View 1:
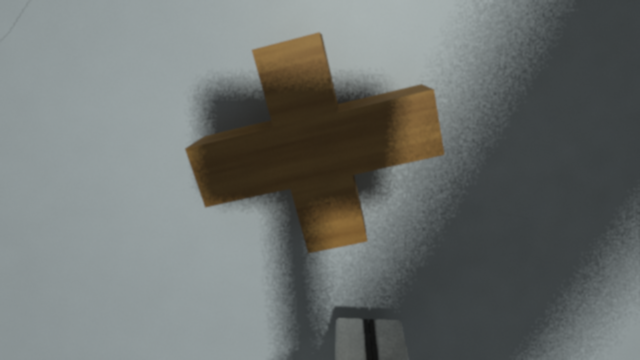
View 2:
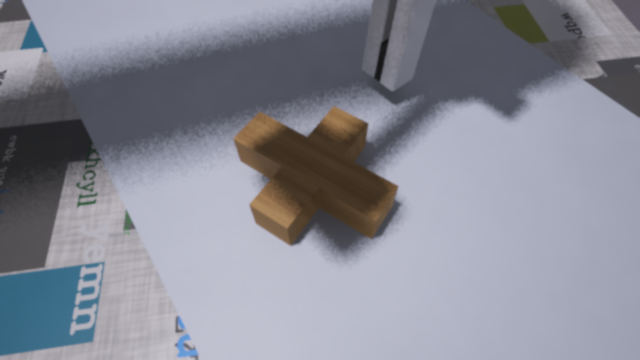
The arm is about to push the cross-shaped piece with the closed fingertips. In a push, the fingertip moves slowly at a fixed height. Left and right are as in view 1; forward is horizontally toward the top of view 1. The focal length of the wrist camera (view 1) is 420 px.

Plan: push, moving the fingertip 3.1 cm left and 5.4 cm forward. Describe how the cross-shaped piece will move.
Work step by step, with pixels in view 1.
The push goes from (367, 337) to (279, 195).
In view 1, it goes mostly up.
The center of mass is at (315, 144).
The push's line passes left of the center of mass.
Pushing up, left of the center of mass, turns it clockwise.
Answer: It slides, and turns clockwise by about 25° (seen from above).

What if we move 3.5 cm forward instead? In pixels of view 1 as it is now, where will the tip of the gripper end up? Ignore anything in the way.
(371, 250)
